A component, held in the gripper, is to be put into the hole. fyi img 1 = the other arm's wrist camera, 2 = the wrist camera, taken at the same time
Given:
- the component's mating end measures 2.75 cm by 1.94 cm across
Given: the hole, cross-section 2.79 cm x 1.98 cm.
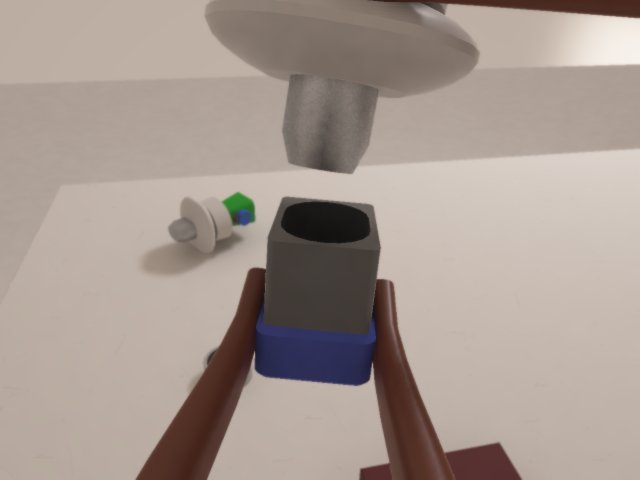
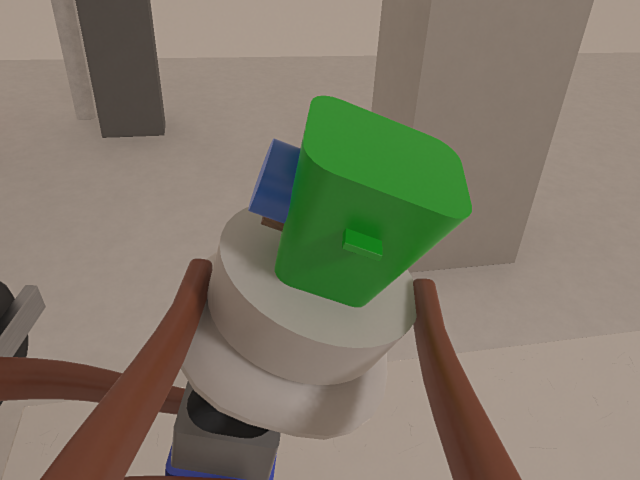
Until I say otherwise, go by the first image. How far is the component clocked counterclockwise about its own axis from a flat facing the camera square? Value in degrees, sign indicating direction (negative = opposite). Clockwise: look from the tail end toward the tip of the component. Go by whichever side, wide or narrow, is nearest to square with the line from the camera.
0

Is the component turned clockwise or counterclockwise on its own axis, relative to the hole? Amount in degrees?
0°

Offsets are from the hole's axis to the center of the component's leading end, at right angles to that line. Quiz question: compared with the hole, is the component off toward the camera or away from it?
Away from it

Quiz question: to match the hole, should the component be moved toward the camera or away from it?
Toward it

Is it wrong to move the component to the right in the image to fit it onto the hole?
No

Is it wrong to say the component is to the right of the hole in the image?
Yes

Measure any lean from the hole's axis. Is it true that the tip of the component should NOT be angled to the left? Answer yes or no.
yes

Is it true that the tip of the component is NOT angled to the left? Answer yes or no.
no

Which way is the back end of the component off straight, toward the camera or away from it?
Away from the camera, by 10°.

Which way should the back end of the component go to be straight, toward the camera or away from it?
Toward the camera, by 10°.

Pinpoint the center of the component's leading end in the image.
[320, 167]

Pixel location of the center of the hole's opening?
[326, 220]

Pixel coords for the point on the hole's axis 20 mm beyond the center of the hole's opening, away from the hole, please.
[334, 131]

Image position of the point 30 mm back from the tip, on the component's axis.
[343, 30]

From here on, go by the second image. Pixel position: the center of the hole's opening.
[233, 407]

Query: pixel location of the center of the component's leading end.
[258, 382]

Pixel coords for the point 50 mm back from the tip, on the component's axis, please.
[319, 275]

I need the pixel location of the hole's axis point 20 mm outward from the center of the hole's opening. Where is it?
[240, 365]

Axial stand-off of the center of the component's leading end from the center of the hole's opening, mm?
11 mm

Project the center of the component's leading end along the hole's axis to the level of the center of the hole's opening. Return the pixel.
[253, 403]

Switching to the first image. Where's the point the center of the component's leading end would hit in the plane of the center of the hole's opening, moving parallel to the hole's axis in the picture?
[317, 211]

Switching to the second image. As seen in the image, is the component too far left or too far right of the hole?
Too far right

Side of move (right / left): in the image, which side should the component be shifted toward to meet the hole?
Left
